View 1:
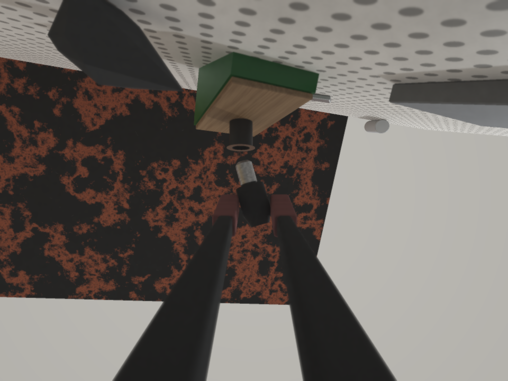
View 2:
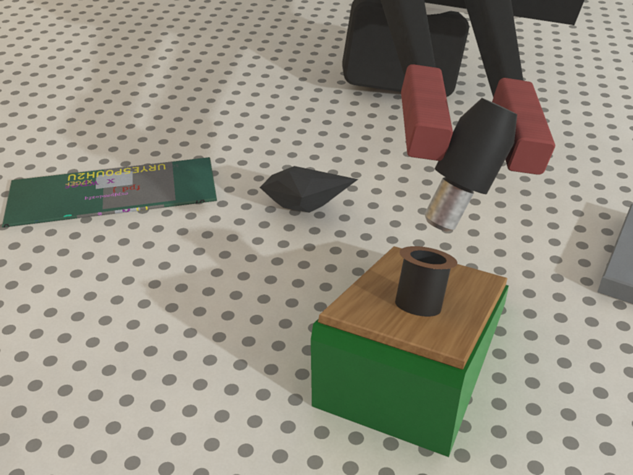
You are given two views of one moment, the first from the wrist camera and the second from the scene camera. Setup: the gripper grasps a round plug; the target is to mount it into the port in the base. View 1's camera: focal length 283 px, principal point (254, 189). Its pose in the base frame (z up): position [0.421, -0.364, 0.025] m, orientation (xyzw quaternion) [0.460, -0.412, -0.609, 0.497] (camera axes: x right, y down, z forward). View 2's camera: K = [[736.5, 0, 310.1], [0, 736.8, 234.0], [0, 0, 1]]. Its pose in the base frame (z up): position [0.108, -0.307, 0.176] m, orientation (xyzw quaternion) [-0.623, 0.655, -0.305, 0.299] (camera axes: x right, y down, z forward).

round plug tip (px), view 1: (242, 161)
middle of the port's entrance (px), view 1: (240, 147)
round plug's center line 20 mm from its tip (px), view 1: (252, 196)
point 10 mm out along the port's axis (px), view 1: (240, 165)
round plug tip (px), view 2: (437, 225)
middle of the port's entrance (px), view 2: (428, 257)
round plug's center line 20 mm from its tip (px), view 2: (471, 161)
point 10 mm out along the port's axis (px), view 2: (435, 223)
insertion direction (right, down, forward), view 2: [-0.14, 0.93, 0.34]
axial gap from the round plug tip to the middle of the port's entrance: 9 mm
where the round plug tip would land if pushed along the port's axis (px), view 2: (431, 254)
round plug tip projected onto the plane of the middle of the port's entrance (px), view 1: (242, 146)
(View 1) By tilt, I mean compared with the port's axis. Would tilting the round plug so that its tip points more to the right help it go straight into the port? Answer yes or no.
yes
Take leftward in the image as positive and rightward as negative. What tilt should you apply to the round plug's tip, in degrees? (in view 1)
-16°
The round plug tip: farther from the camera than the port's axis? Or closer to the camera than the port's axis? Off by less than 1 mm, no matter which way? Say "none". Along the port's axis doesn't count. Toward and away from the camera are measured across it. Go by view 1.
closer
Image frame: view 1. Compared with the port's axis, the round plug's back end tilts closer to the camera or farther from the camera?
closer
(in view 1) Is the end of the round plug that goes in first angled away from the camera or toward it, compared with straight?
away
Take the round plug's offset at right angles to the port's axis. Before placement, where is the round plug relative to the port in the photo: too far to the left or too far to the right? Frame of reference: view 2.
It's too far to the right.
